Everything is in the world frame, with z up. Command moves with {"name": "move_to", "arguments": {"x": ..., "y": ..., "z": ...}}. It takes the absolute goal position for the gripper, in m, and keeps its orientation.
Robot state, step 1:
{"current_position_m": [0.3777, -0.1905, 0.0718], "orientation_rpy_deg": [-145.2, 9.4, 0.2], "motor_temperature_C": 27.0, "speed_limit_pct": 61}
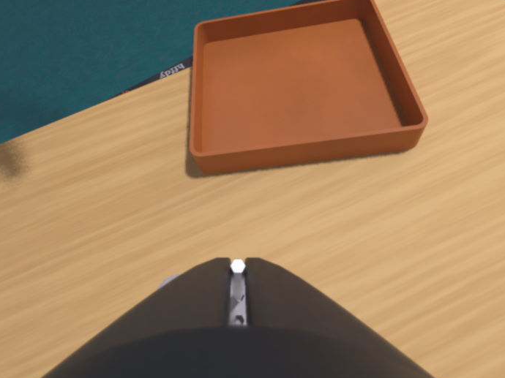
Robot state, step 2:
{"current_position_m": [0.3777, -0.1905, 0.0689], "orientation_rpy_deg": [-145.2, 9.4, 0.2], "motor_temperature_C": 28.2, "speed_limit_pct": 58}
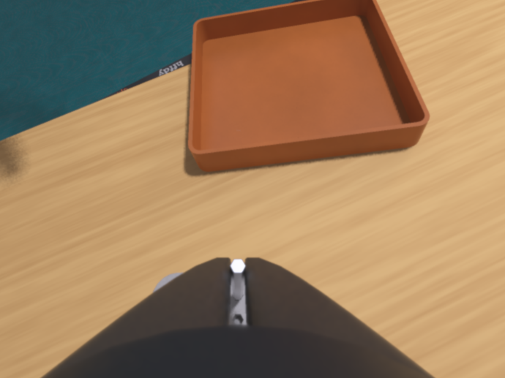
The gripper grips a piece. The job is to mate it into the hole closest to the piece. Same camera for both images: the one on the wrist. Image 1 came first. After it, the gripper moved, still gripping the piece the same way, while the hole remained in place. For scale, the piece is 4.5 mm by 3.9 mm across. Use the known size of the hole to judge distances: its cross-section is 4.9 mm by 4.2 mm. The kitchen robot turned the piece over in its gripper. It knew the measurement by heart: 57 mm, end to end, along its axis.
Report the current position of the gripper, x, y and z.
[0.3777, -0.1905, 0.0689]
